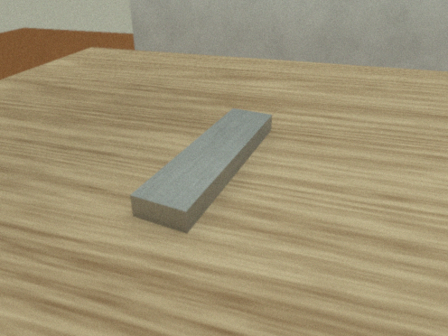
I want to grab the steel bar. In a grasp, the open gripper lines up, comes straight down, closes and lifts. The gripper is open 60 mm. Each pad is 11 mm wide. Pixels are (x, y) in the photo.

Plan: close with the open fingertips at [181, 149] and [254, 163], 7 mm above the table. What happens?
It's held firmly, and lifts cleanly.
